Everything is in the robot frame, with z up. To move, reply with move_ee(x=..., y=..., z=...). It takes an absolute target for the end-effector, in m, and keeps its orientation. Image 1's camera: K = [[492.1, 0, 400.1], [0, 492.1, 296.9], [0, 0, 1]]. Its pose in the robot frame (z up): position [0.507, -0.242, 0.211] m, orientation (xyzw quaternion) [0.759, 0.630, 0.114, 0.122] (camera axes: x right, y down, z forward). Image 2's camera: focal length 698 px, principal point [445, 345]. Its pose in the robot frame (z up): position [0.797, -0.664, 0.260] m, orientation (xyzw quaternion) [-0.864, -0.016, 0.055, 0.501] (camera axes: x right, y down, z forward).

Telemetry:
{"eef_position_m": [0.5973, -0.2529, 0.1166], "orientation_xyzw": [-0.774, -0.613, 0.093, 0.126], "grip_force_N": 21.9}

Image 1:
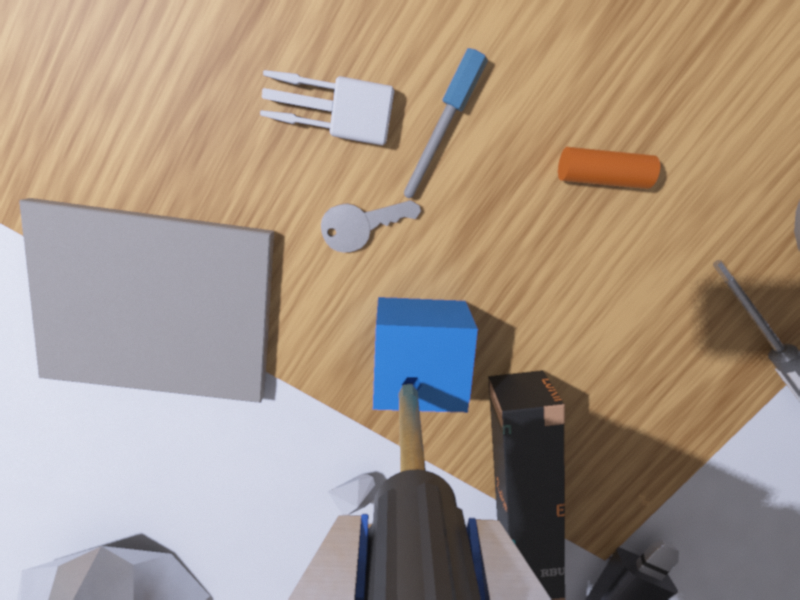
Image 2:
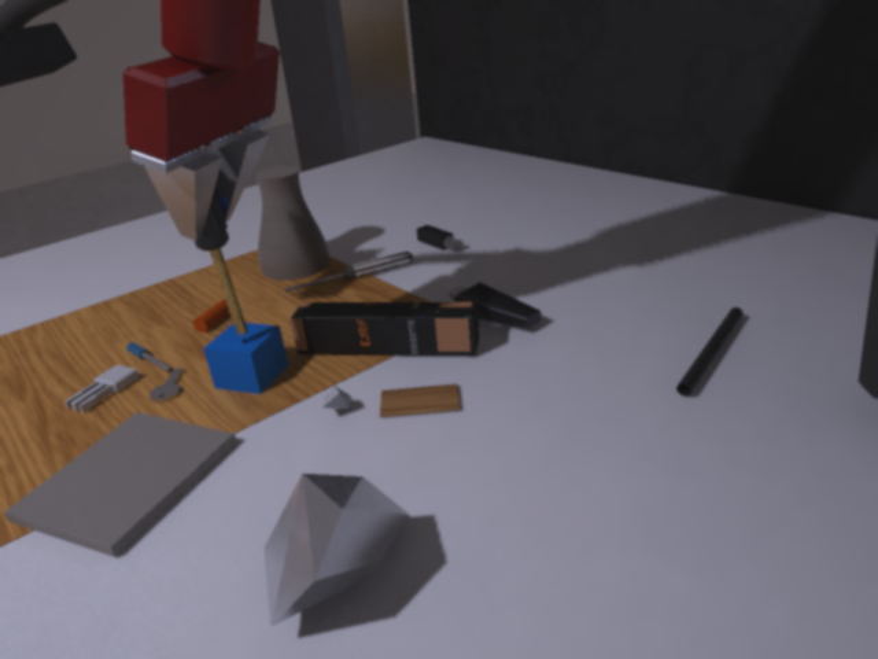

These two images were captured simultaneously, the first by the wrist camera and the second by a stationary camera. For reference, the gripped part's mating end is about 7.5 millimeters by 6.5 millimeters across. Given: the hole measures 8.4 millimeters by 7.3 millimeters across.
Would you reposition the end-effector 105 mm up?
move_ee(x=0.5973, y=-0.2529, z=0.2216)
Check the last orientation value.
[-0.774, -0.613, 0.093, 0.126]
